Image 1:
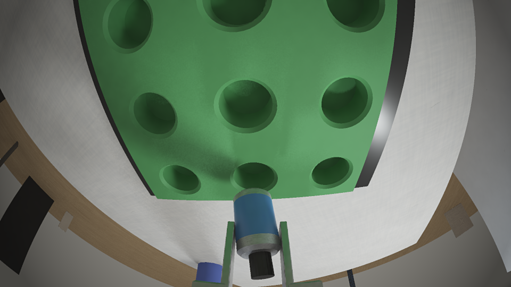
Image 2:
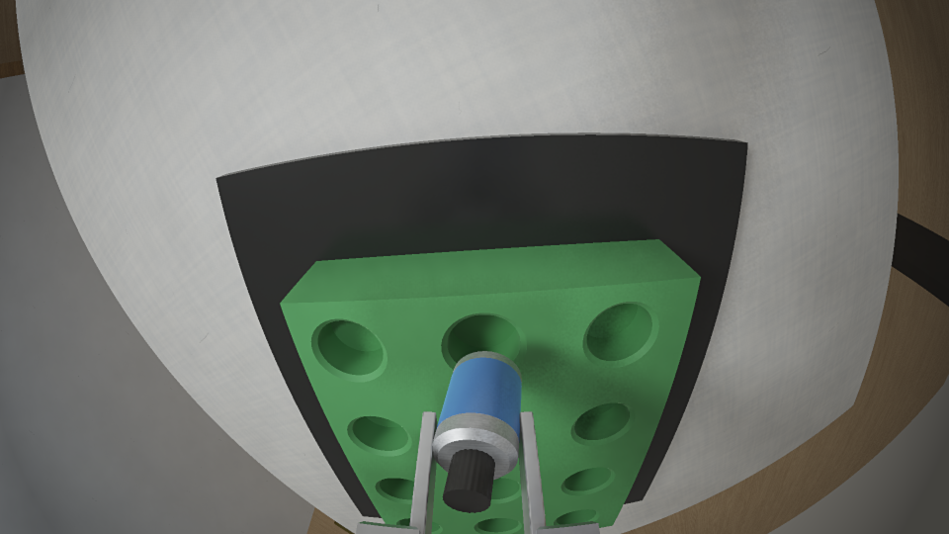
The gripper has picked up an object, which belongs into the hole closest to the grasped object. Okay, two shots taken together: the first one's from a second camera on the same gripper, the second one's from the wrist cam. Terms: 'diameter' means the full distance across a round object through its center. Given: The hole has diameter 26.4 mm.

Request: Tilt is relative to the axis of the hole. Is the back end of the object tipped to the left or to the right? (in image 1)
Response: right
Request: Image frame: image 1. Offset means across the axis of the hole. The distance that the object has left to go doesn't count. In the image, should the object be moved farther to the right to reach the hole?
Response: Yes
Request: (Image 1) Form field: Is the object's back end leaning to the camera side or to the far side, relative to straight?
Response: The back end leans 2.8° to the far side.
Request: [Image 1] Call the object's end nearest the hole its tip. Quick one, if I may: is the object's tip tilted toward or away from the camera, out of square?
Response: Toward
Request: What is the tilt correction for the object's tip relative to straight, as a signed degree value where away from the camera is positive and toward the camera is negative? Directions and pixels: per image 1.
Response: +2.8°
